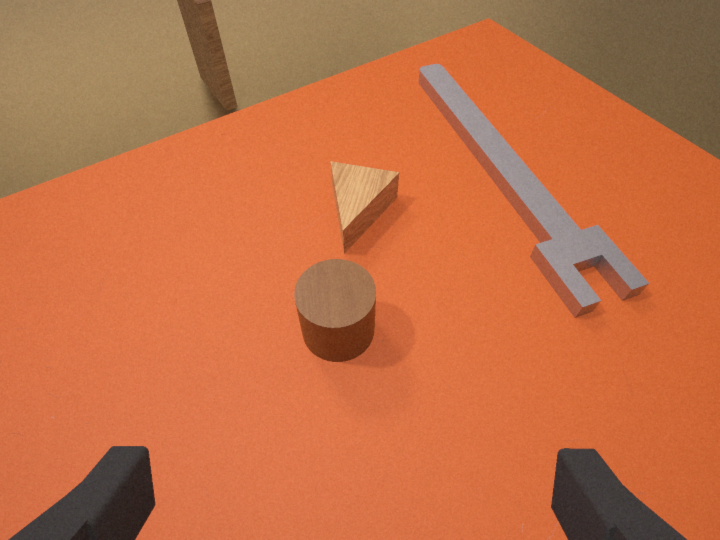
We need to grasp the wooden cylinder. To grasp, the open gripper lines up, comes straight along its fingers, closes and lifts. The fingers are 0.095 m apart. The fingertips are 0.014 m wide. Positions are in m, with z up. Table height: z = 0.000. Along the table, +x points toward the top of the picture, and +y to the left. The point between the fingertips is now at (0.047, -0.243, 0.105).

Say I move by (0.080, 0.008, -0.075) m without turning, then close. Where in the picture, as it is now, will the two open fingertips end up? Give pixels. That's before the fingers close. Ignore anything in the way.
(238, 329) and (442, 330)

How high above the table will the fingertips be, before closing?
0.030 m

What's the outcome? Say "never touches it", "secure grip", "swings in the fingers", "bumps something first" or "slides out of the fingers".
slides out of the fingers

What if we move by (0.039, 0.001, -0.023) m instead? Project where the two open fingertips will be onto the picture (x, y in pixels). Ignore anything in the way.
(204, 362) and (497, 363)

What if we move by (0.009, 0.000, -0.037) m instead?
(202, 472) and (507, 474)

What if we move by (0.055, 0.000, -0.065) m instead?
(242, 370) and (470, 371)

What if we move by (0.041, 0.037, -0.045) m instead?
(126, 384) and (384, 385)

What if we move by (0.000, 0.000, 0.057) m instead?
(7, 384) and (691, 387)

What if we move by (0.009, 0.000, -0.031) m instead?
(198, 468) and (512, 469)

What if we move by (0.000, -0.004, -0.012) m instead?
(186, 487) and (555, 489)
